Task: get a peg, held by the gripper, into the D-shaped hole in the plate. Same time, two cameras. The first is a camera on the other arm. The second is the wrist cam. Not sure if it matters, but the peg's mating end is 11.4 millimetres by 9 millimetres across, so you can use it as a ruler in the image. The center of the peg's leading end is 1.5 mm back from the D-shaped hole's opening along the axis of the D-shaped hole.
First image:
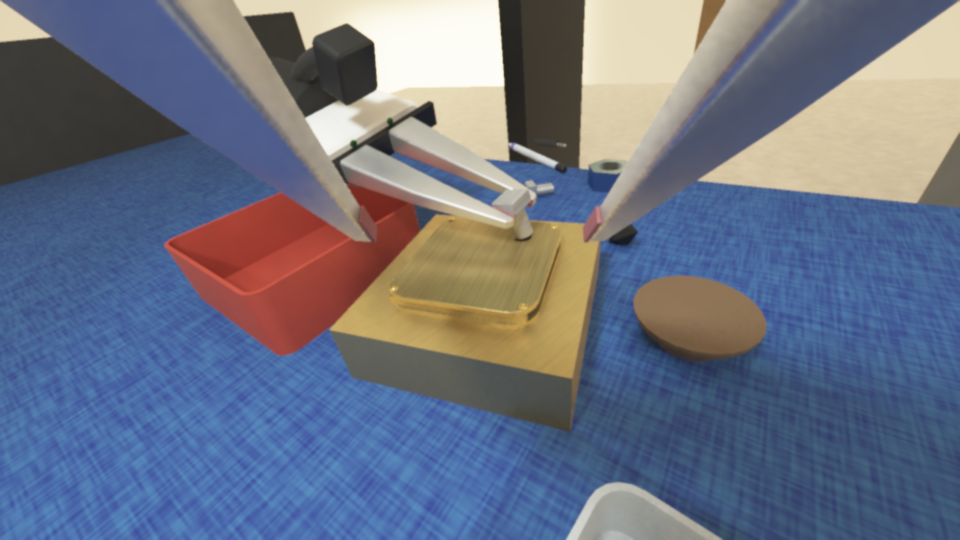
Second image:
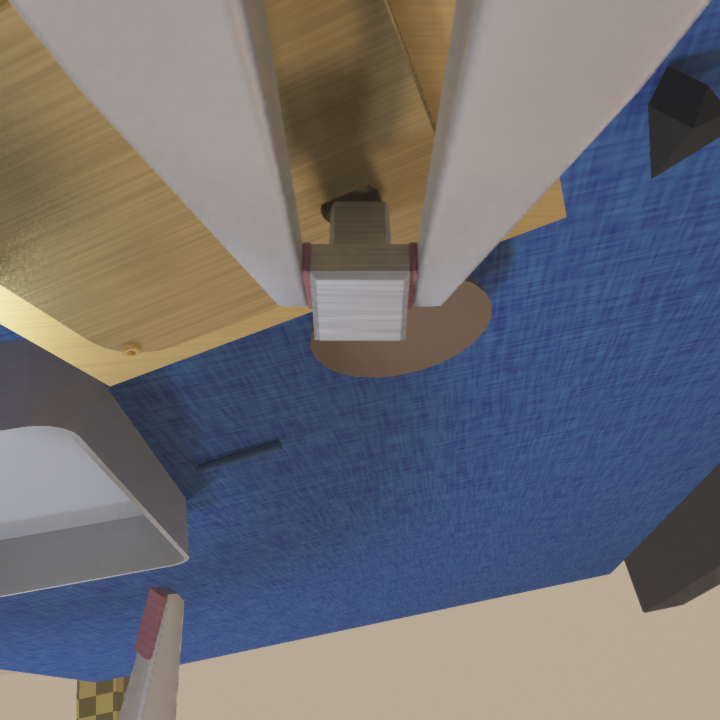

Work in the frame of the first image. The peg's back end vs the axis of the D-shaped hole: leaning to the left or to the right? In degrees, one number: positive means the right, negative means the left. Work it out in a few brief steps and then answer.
Leading end at [524, 233]
20 mm back along its center line: [513, 205]
If it were straight, that would be at [522, 203]
The difference has a component of 9.6 px to the left
At about 1.74 px/mm, that's 9.6 / 1.74 = 5.5 mm
Its back end leans asin(5.5 / 20) = 16° that way, so its leading end points to the right
Answer: -16

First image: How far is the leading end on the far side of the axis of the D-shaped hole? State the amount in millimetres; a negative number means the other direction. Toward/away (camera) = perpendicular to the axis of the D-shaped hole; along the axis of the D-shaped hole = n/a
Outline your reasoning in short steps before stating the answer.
The first image: leading end at [524, 233], D-shaped hole at [521, 236]
The second image: leading end at [359, 213], D-shaped hole at [351, 205]
Let g be the gap along the axis, d the offset away from the first image's camera, and s the offset to the right in the first image
s ≈ 1.6 mm
In the first image it looks 1.6 mm out along the axis: 0.86 g + 0.5 d = 1.6
In the second image it looks 1.3 mm across the axis (right is positive): 0.88 d + 0.48 s = 1.3
Solving: g = 1.5 mm, d = 0.6 mm
Answer: 0.6

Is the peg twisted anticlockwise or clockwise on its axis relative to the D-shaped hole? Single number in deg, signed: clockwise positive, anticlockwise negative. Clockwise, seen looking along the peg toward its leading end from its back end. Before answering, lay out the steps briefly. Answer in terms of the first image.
Across its leading end, its midline runs from [519, 238] to [529, 228]
Matched to the D-shaped hole, that would run from [522, 238] to [526, 229]
So it's rolled about 22° clockwise
Answer: 22
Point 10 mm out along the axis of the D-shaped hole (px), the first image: [521, 222]
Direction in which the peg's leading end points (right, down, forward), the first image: [0.38, 0.76, 0.52]
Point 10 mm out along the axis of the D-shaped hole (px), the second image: [360, 246]
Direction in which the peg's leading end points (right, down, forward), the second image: [0.00, -0.74, 0.67]
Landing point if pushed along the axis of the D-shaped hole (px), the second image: [358, 208]
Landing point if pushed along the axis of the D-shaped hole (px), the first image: [524, 236]

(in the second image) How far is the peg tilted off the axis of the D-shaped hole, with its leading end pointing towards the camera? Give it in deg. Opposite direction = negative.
-14
